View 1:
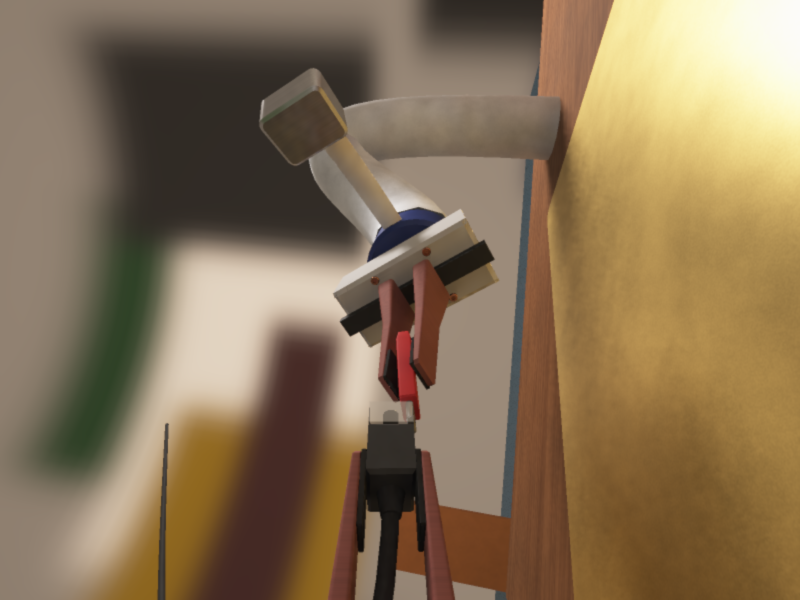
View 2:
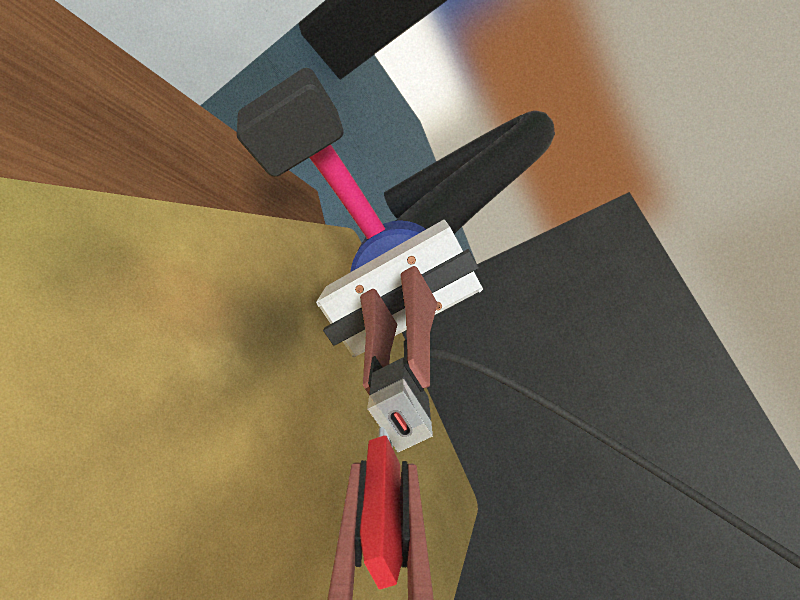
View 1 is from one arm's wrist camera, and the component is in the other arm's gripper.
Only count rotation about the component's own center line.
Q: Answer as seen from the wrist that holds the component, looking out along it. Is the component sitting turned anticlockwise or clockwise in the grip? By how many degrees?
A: anticlockwise, 23.3 deg
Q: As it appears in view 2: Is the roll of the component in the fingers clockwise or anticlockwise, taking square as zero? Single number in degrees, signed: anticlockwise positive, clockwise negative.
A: 23.3
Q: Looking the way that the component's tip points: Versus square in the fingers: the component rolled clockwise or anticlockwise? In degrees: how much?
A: anticlockwise, 23.3 deg
